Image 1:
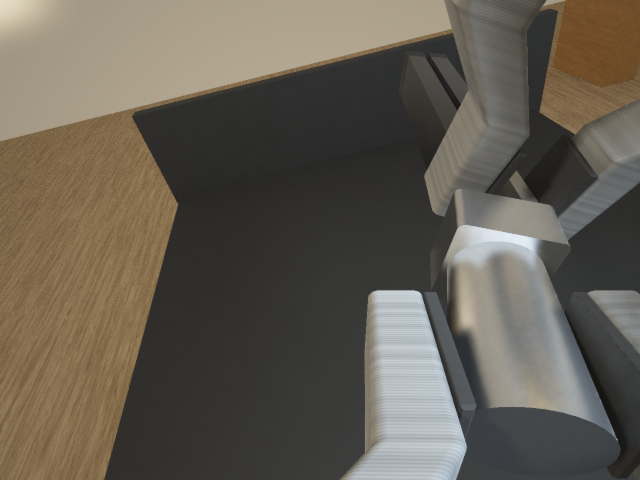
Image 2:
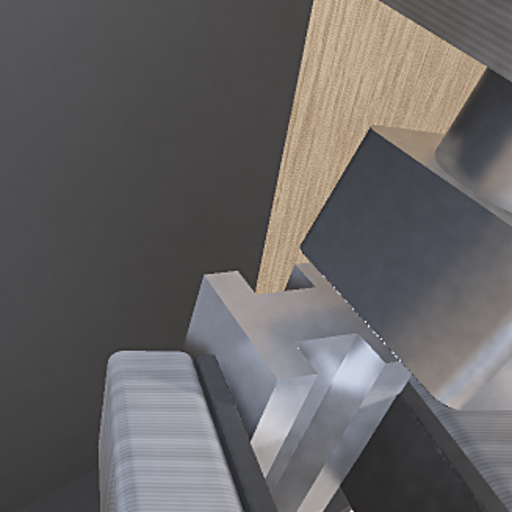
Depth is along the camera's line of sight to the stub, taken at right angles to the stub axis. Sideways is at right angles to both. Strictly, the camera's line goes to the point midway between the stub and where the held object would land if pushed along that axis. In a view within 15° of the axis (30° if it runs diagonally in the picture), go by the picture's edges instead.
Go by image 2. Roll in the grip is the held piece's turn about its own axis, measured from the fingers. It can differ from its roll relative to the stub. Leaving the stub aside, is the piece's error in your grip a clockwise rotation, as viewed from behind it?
Yes
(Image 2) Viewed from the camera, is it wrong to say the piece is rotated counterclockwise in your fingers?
Yes
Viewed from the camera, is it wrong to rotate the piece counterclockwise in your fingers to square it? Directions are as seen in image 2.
No
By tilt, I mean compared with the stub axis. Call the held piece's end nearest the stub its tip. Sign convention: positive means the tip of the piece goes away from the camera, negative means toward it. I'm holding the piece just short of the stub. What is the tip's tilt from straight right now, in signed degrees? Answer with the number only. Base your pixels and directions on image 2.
-7.9
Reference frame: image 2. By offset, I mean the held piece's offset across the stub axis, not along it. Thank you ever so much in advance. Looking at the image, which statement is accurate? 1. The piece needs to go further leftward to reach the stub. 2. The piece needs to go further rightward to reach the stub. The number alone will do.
1
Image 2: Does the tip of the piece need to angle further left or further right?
Further right
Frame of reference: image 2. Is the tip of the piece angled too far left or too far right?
Too far left
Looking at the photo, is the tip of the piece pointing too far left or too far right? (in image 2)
It's pointing too far left.
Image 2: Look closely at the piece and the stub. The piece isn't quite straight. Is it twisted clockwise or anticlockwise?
clockwise
